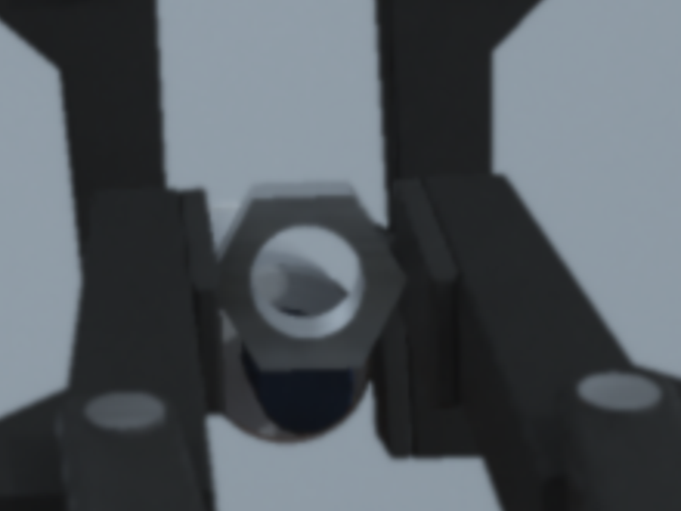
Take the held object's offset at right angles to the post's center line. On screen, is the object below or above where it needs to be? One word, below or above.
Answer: above
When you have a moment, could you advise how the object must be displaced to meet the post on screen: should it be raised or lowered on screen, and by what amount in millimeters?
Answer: Lowered, 9.2 mm
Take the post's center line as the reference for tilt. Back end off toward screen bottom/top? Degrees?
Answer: Toward screen bottom, 6.7°
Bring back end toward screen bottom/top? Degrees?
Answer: Toward screen top, 6.7°
